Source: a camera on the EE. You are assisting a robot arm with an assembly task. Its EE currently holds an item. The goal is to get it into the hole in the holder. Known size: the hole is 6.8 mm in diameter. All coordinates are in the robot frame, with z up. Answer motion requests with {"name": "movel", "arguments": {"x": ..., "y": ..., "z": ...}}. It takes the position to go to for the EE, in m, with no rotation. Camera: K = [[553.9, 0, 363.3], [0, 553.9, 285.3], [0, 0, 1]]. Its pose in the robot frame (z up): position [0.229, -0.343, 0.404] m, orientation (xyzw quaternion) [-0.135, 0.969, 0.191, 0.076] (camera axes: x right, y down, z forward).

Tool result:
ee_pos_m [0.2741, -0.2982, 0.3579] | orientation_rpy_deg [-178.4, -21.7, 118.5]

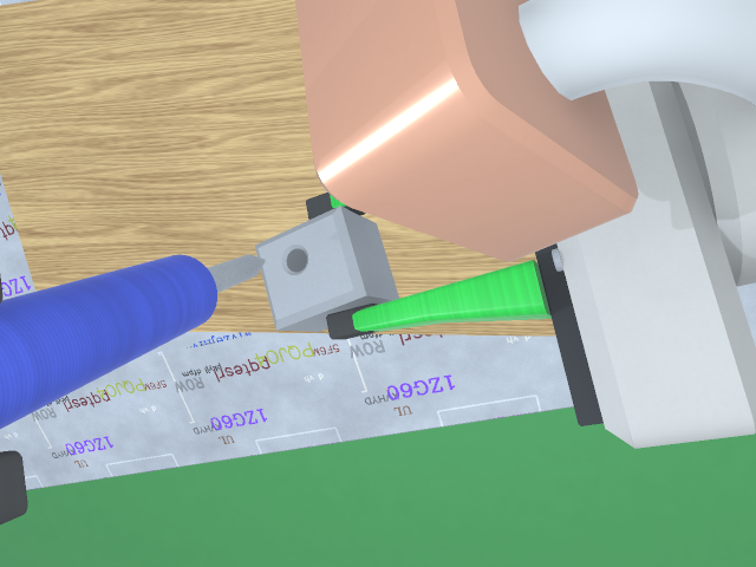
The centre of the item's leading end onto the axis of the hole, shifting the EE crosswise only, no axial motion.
{"name": "movel", "arguments": {"x": 0.2741, "y": -0.3002, "z": 0.3571}}
